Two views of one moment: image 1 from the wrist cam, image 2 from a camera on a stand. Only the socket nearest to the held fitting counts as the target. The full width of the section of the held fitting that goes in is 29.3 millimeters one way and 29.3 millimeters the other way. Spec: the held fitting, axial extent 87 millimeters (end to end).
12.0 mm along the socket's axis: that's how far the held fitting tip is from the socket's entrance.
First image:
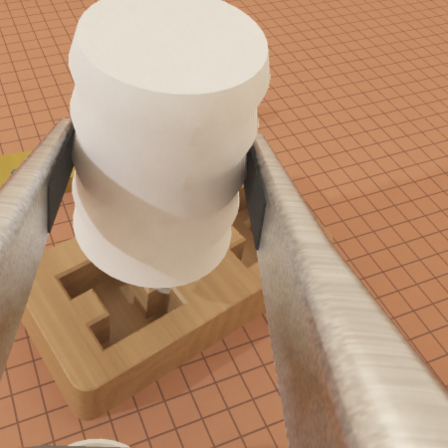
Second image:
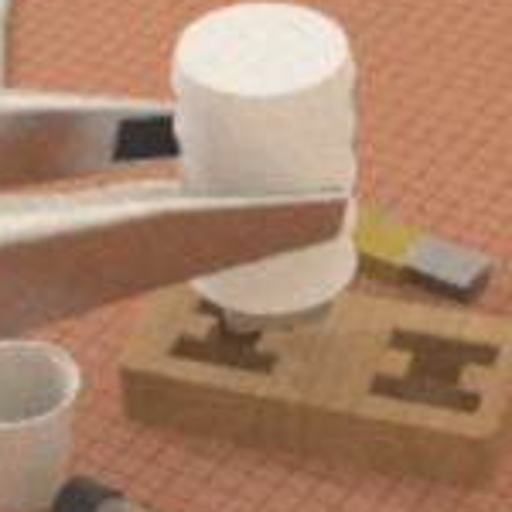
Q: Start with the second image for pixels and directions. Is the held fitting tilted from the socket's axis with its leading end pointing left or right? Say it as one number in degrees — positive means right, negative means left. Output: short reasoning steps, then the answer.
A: Leading end at [271, 304]
50 mm back along its center line: [265, 161]
If it were straight, that would be at [266, 159]
The difference has a component of 1.1 px left
At about 3.66 px/mm, that's 1.1 / 3.66 = 0.3 mm
Its top leans asin(0.3 / 50) = 0° that way
Answer: 0
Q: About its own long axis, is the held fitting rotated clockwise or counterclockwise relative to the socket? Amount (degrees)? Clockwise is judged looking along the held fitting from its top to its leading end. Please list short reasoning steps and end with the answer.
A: Across its leading end, its midline runs from [232, 309] to [310, 300]
Matched to the socket, that would run from [234, 297] to [309, 311]
So it's rolled about 26° counterclockwise
Answer: counterclockwise, 26 deg
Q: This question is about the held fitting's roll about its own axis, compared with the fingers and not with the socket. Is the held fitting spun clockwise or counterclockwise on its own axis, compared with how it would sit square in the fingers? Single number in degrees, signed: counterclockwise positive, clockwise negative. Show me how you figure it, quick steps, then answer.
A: Across its leading end, its midline runs from [232, 309] to [310, 300]
Square in the fingers, that would run from [239, 319] to [303, 290]
So it's rolled about 26° clockwise
Answer: -26
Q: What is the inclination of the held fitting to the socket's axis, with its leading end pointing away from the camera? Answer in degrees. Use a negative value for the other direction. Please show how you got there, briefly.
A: If it were straight, the held fitting would be seen about 53° from end-on
It's seen about 52° from end-on
Its top leans 53 - 52 = 1° towards the camera, so its leading end points away from the camera
Answer: 1
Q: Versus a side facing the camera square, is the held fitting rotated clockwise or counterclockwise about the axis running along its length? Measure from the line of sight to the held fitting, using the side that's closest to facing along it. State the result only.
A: counterclockwise
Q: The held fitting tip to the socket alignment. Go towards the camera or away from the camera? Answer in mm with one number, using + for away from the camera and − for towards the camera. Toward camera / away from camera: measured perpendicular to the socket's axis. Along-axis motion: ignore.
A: 3.3
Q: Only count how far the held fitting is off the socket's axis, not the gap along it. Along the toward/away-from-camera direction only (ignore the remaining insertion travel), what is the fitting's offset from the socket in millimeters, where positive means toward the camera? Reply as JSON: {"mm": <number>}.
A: {"mm": 3.3}
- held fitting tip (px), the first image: [148, 252]
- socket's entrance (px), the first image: [120, 289]
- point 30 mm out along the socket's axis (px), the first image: [122, 232]
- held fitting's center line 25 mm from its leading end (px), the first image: [154, 203]
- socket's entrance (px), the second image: [235, 331]
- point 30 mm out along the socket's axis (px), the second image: [231, 248]
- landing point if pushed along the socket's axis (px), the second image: [272, 337]
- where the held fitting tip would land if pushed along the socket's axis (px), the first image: [147, 274]
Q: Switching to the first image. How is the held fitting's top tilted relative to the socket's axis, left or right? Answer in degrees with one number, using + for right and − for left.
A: 1
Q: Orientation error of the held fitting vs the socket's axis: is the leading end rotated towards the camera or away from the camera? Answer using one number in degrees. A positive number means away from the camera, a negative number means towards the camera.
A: 1
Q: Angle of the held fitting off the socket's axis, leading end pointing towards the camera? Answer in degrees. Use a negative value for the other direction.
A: -1
